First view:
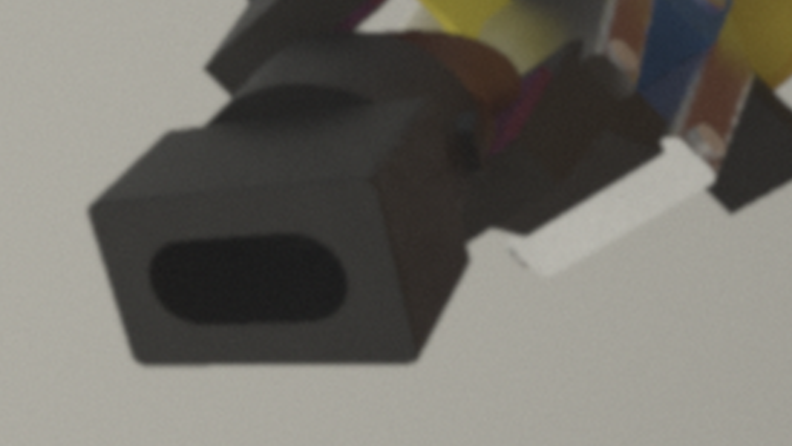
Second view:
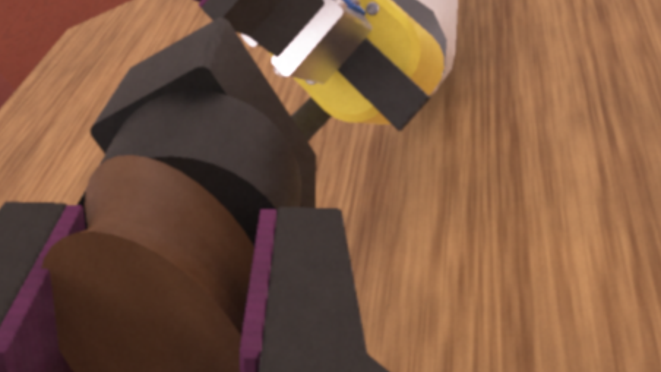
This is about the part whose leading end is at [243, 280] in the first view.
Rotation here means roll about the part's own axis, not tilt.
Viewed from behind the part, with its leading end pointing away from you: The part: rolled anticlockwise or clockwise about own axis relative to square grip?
anticlockwise
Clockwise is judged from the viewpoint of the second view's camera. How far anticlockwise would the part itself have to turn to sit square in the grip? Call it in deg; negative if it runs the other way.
-31
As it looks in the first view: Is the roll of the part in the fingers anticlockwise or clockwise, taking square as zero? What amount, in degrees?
31° clockwise
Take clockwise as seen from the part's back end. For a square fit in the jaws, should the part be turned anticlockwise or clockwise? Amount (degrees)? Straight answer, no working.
31° clockwise
